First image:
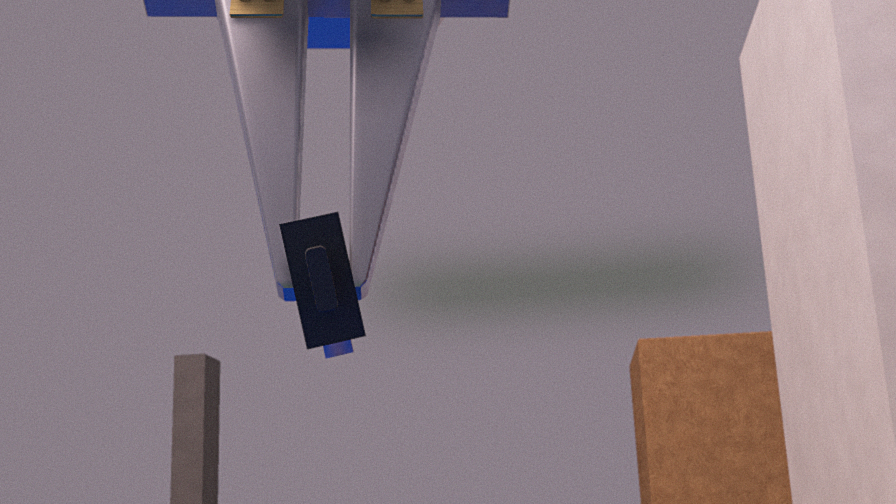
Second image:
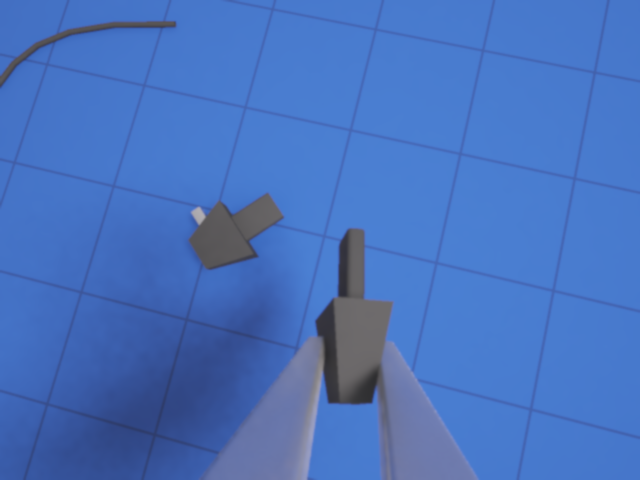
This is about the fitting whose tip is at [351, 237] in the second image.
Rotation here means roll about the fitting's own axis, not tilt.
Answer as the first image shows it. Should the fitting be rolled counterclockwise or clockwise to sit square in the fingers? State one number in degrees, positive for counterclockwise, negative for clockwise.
-11.8
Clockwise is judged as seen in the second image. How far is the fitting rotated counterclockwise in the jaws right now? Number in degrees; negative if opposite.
-11.8
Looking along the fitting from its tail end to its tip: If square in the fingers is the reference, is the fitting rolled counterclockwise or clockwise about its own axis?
Clockwise
